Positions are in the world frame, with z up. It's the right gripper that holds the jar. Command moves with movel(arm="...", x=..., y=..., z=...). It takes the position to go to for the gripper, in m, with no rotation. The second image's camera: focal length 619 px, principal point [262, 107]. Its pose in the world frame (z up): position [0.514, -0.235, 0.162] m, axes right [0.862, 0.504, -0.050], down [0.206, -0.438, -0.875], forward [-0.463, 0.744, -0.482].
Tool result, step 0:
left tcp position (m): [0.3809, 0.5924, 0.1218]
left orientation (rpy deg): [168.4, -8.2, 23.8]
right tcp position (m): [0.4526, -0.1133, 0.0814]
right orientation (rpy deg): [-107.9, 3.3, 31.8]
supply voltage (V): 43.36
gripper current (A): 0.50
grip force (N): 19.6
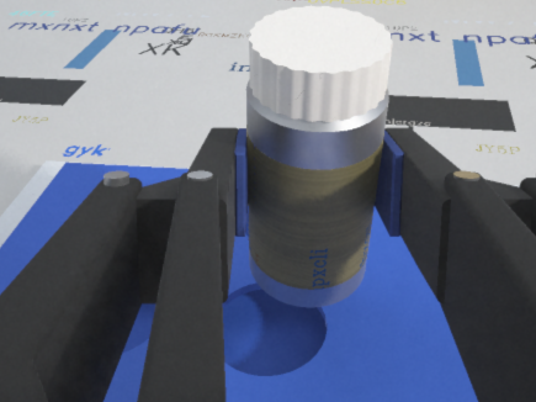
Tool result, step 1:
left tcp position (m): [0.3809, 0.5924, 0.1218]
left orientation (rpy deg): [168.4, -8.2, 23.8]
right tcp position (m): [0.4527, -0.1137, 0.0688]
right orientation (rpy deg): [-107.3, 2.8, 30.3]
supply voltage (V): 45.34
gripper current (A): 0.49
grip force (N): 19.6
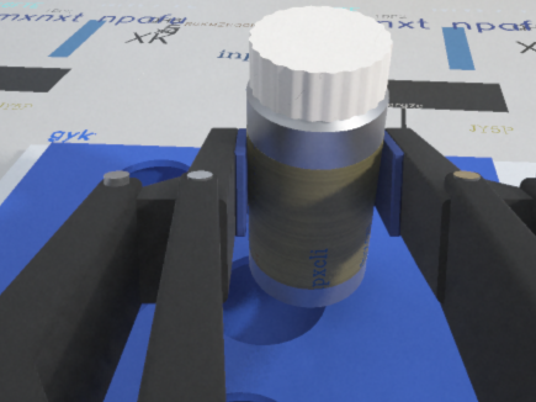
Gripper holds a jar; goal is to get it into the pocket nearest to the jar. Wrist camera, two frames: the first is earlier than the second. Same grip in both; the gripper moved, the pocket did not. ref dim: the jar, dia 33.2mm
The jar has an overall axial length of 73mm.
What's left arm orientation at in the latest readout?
[168.4, -8.2, 23.8]
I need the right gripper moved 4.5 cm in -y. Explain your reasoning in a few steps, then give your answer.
Now at [0.4527, -0.1137, 0.0688]
Move by [0.0000, -0.0450, 0.0000]
x: 0.4527 + 0.0000 = 0.4527
y: -0.1137 - 0.0450 = -0.1587
z: 0.0688 + 0.0000 = 0.0688
Final answer: movel(arm="right", x=0.4527, y=-0.1587, z=0.0688)
